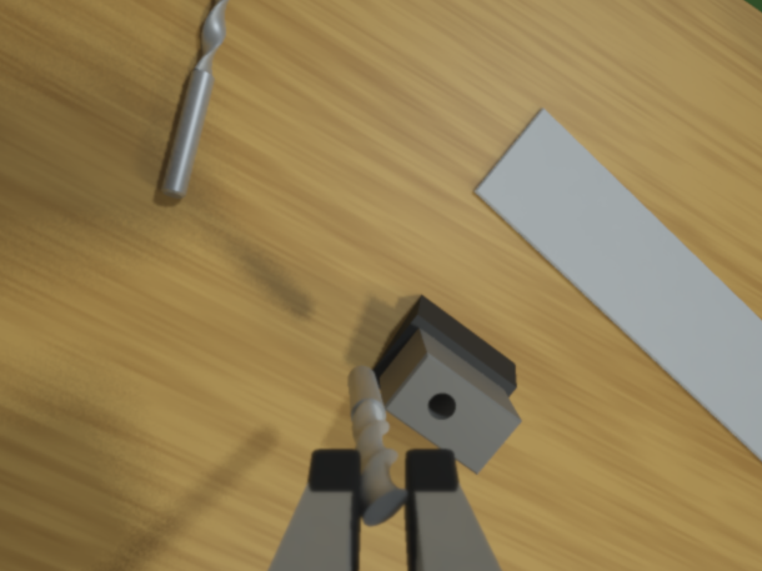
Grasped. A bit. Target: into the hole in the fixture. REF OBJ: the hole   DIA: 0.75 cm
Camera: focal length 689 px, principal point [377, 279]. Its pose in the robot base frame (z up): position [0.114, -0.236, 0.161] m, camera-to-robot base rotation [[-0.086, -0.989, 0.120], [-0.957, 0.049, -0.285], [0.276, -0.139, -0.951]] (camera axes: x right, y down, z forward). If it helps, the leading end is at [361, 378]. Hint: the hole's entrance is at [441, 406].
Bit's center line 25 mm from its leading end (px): [365, 402]
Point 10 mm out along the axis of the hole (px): [446, 422]
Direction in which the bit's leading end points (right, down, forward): [-0.06, -0.05, 1.00]
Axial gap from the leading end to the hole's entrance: 9.2 mm
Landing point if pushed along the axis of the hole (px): [361, 366]
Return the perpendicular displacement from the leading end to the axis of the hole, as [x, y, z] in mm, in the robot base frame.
[-12.2, -20.4, 1.6]
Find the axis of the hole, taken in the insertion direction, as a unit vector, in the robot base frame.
[0.32, -0.26, -0.91]
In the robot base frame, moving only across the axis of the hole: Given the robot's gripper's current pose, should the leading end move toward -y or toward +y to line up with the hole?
-y
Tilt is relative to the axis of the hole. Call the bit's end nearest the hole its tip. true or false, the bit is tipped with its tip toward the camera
false
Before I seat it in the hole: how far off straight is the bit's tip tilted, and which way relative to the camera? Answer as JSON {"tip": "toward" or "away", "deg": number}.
{"tip": "away", "deg": 8}
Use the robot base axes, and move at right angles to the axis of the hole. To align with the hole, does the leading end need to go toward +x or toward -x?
-x
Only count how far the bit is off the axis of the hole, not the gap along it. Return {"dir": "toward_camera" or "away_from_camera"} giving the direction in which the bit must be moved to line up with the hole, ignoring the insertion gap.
{"dir": "away_from_camera"}
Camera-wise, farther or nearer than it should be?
Nearer
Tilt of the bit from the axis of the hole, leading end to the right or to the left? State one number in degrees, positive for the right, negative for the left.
-3
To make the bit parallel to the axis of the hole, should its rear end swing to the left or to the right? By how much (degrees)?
3 degrees left
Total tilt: 9 degrees
